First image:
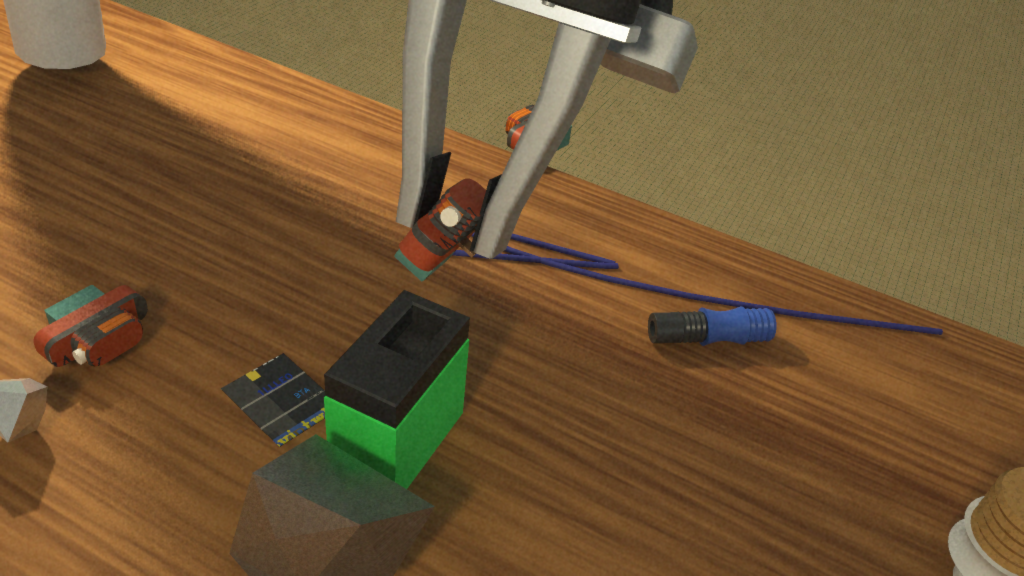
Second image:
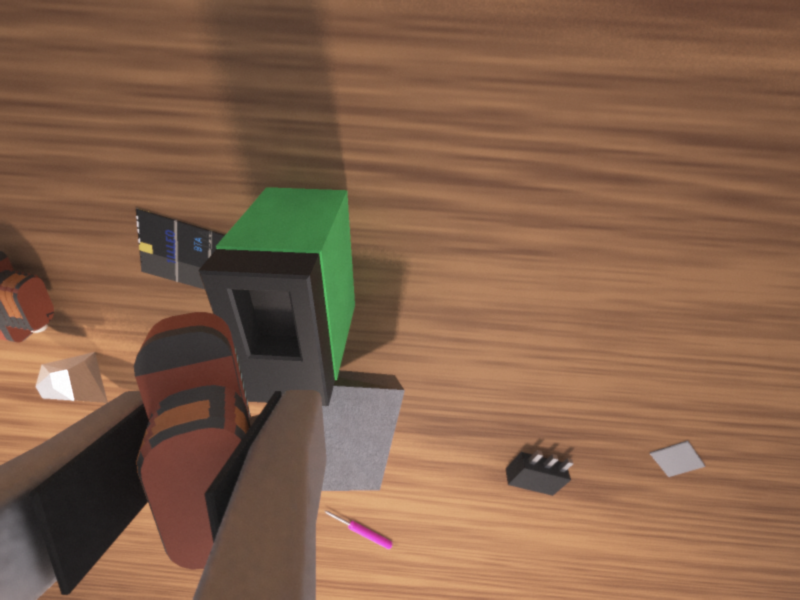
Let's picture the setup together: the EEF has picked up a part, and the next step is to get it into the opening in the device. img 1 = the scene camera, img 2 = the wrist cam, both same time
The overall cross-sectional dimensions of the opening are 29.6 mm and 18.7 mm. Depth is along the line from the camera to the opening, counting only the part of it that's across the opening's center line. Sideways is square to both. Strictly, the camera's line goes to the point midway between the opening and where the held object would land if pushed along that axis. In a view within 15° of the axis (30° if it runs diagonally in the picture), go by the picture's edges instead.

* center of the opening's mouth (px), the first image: [413, 329]
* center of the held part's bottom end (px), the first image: [420, 259]
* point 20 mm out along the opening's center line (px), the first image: [414, 296]
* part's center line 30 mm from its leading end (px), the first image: [461, 210]
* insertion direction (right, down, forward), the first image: [-0.10, 0.75, 0.66]
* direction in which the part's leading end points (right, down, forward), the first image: [-0.61, 0.66, 0.45]
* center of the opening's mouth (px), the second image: [267, 327]
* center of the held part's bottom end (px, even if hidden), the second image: [213, 397]
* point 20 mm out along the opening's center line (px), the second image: [246, 370]
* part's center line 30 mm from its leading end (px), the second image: [208, 472]
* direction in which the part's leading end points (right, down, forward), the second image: [-0.38, -0.27, 0.88]
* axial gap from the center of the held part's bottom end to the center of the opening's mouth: 35.8 mm
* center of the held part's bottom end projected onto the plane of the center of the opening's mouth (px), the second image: [259, 312]
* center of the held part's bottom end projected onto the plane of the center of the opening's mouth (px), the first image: [418, 320]
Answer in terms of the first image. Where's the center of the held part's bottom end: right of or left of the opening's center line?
right
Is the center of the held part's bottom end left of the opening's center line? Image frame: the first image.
no
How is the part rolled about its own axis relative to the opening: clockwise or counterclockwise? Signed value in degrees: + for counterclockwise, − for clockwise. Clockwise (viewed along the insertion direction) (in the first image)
2
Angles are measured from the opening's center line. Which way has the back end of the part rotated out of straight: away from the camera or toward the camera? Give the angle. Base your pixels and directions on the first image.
Away from the camera, 5°
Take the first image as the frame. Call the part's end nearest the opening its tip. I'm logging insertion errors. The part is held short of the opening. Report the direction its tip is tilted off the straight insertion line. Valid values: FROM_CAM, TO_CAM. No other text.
TO_CAM
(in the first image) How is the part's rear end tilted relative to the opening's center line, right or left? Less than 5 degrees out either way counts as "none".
right
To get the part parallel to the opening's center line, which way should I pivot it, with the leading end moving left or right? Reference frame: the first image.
right
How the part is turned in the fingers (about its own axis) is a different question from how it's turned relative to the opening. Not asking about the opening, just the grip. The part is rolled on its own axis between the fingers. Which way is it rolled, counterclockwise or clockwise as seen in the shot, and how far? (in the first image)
Counterclockwise, 3°
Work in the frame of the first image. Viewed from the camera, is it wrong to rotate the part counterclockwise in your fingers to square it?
Yes
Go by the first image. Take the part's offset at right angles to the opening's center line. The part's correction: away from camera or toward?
Toward the camera.
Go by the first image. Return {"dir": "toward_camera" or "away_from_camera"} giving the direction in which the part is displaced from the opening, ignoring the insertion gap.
{"dir": "away_from_camera"}
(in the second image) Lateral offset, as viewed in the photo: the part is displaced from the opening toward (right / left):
Left
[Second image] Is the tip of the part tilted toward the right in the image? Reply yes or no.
no
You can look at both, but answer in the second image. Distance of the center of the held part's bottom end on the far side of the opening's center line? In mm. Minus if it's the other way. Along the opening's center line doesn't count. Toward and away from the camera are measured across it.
-4.8
